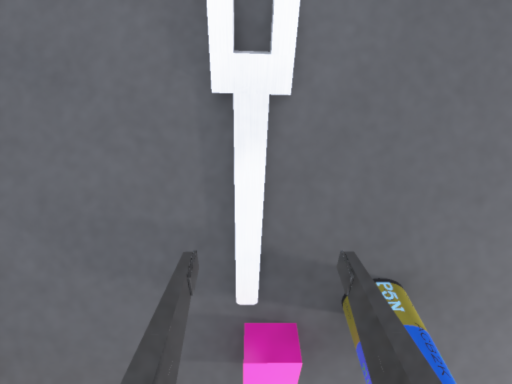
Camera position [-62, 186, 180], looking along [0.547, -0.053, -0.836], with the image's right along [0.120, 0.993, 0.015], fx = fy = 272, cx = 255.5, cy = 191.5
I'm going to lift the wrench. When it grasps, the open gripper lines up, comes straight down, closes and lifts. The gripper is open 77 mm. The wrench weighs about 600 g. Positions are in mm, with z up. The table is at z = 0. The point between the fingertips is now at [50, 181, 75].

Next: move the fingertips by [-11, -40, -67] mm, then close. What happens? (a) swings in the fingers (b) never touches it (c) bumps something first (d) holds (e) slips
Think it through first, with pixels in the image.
Open fingertips: [156, 184] and [260, 185]
Their height above the table: 8 mm
Way in: a finger hits the wrench at [262, 195].
Answer: c
